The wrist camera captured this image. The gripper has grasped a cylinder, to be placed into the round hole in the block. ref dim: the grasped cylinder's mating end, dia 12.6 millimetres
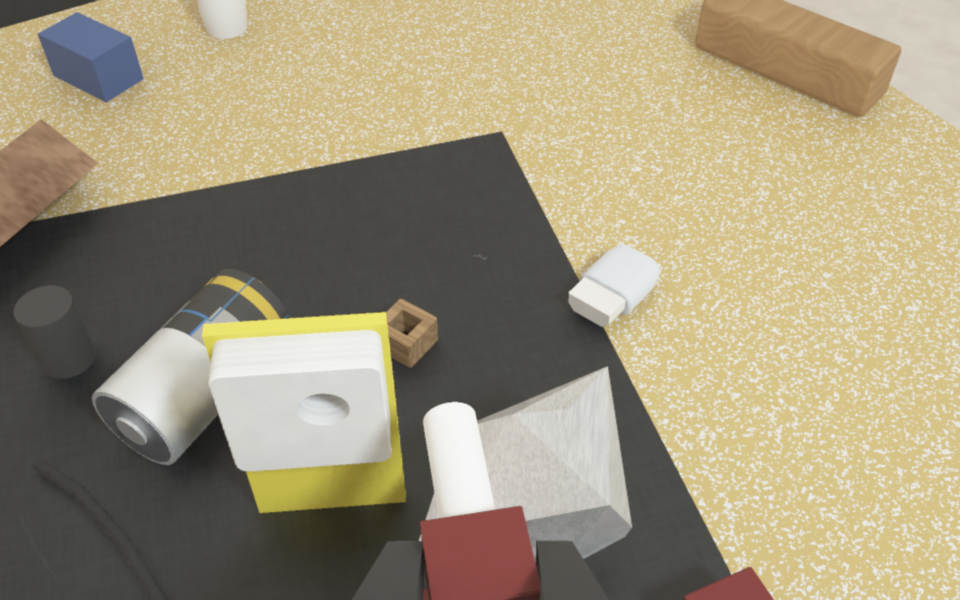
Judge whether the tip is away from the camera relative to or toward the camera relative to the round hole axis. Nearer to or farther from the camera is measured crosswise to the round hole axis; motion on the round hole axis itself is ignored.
Toward
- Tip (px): (449, 418)
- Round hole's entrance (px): (323, 409)
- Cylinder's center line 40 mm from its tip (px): (477, 571)
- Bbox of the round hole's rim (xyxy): [296, 393, 349, 425]
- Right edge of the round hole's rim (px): (349, 408)
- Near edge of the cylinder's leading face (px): (450, 402)
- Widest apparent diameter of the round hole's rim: 54 px
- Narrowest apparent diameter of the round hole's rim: 32 px
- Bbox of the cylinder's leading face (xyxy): [423, 402, 474, 434]

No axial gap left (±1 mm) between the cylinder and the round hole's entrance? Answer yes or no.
No
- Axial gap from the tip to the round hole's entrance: 14.1 mm
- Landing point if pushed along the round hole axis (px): (445, 372)
